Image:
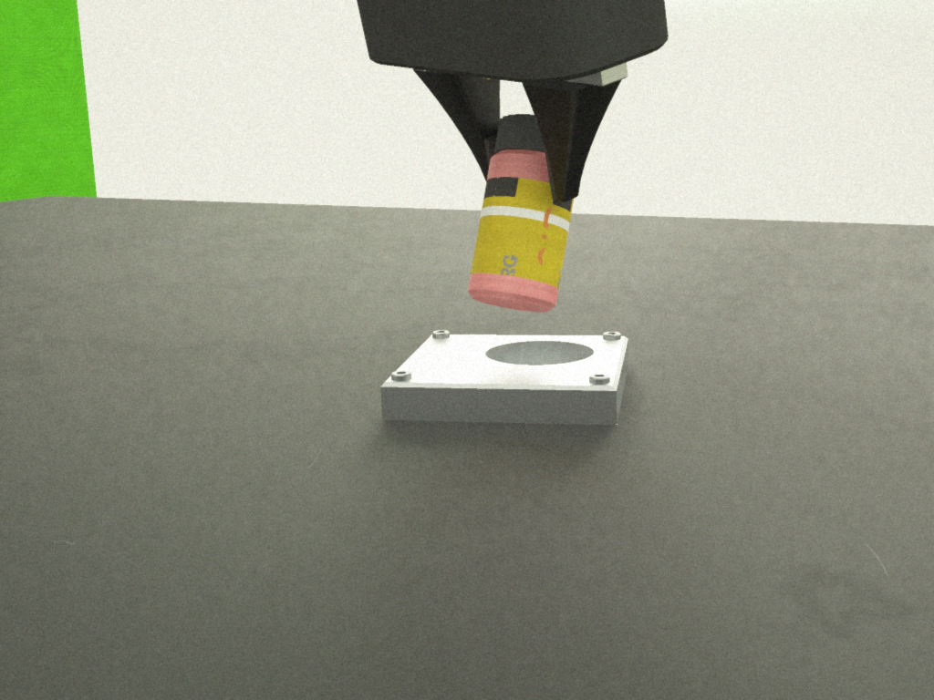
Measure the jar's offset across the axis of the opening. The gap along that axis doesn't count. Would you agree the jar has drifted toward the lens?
No
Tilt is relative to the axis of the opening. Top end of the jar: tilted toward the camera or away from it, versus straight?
Away
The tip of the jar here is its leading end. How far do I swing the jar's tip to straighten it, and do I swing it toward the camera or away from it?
17.5°, away from the camera
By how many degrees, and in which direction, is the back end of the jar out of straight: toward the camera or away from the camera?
17.5°, away from the camera
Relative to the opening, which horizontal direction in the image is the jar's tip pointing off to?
Left
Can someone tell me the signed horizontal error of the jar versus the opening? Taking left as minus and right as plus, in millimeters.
-10 mm
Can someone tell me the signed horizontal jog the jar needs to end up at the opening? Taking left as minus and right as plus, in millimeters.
+10 mm
